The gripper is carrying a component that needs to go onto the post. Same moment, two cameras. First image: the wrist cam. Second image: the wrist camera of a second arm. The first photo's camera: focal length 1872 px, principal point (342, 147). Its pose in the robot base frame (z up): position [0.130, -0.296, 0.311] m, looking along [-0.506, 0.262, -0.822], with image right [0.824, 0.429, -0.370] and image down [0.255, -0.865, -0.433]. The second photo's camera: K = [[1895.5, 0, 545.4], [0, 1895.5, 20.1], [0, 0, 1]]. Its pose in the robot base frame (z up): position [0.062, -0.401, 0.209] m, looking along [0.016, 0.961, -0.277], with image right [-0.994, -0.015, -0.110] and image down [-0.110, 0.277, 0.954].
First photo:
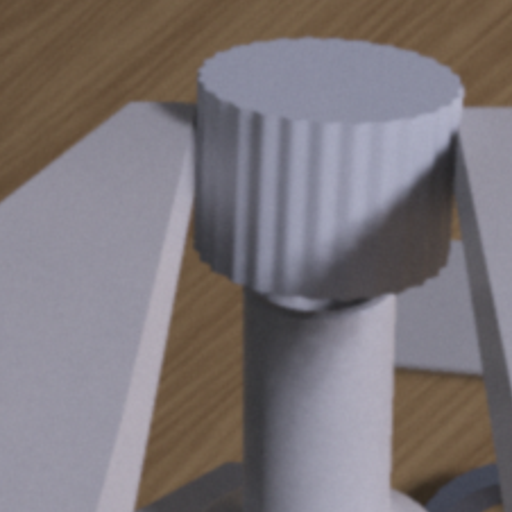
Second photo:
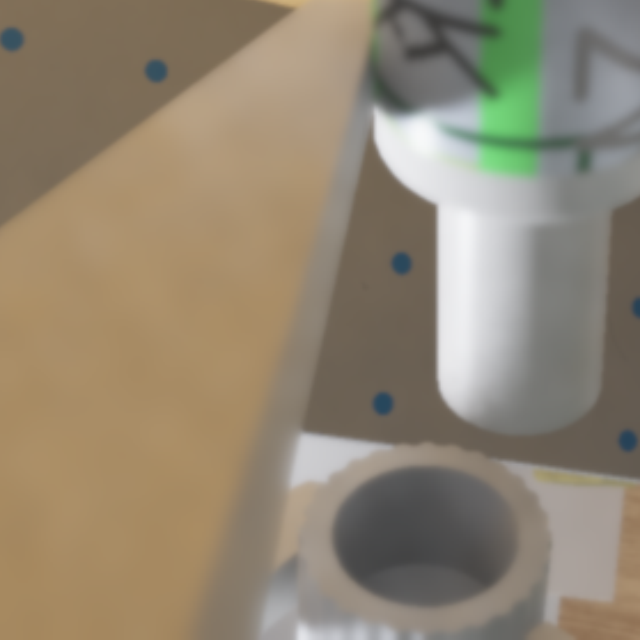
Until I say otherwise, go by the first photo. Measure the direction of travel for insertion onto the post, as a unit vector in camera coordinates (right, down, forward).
[-0.02, 0.94, 0.33]
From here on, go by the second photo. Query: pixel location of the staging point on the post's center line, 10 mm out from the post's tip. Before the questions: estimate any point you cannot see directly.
(517, 487)
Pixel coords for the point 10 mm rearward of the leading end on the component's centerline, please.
(420, 635)
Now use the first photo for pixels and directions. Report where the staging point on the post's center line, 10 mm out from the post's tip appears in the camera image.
(321, 153)
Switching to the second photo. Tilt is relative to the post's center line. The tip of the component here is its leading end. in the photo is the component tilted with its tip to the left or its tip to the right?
right
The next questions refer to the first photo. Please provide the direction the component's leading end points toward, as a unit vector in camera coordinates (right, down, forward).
[-0.05, 0.93, 0.35]
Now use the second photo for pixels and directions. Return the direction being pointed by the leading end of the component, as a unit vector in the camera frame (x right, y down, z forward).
[0.07, -0.85, -0.52]
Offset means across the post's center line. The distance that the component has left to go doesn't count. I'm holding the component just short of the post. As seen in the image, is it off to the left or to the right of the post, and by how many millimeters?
To the left, 6.2 mm
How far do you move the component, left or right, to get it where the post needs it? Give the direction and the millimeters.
6.2 mm right
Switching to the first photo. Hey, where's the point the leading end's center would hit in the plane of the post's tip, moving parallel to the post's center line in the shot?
(319, 342)
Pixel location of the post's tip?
(319, 284)
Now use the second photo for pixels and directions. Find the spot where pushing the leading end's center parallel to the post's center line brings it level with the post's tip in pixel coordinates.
(425, 456)
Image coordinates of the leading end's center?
(426, 533)
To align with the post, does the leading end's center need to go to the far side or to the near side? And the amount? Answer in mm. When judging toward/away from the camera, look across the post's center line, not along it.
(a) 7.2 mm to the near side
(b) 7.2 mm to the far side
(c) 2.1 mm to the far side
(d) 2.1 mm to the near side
b
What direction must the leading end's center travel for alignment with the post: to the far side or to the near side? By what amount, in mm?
far side, 7.2 mm
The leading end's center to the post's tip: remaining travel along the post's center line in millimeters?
7.0 mm
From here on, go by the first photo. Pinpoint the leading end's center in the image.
(321, 245)
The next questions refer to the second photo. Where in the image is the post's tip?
(520, 380)
